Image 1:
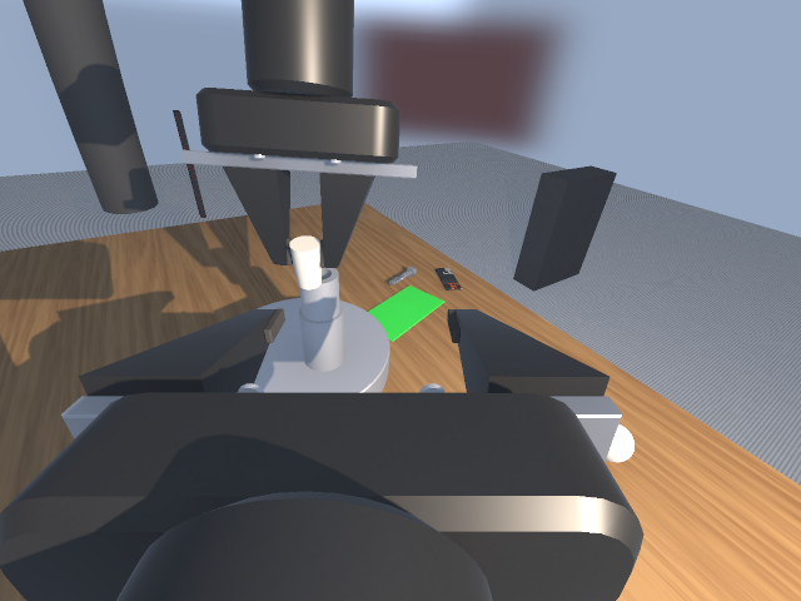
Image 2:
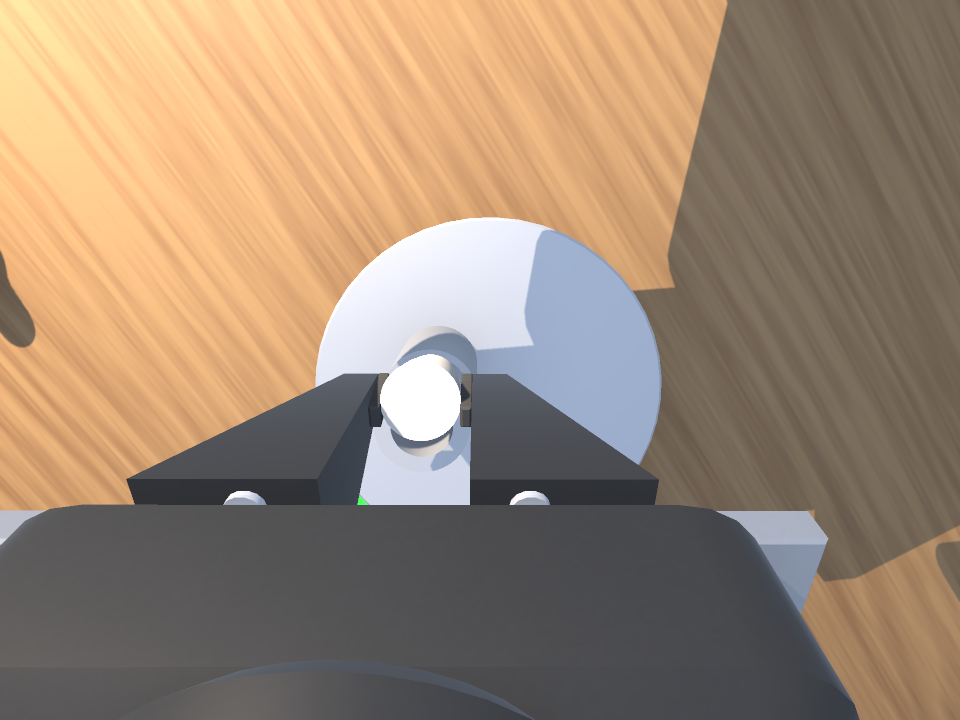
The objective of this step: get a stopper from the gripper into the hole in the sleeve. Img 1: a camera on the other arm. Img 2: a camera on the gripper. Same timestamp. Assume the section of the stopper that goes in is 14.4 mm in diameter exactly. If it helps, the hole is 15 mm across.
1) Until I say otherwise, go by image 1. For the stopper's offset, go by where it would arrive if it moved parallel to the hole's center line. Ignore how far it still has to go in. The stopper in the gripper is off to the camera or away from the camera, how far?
To the camera, 11 mm.
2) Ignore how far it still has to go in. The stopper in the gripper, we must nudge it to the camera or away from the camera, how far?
Away from the camera, 11 mm.
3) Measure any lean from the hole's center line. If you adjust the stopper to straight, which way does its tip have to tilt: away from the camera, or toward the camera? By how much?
Toward the camera, 6.4 degrees
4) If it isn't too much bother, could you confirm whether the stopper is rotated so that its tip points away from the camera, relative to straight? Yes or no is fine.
Yes
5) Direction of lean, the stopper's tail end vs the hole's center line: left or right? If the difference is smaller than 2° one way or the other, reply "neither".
neither
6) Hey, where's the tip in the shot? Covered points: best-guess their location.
[309, 282]
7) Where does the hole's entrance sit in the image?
[318, 273]
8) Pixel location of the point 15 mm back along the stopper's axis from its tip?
[307, 260]
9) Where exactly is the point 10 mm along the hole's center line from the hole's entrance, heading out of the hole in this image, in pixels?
[317, 258]
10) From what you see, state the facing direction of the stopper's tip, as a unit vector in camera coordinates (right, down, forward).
[-0.06, 0.76, 0.65]
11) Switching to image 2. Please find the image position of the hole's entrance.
[421, 427]
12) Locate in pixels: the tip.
[430, 381]
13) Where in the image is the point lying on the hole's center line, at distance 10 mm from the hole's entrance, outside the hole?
[417, 442]
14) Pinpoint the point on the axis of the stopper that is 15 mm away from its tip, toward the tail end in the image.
[425, 392]
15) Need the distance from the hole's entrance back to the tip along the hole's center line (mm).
1
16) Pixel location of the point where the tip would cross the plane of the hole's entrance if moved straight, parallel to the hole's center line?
[431, 380]
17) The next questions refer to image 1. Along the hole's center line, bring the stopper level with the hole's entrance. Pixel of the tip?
[310, 283]
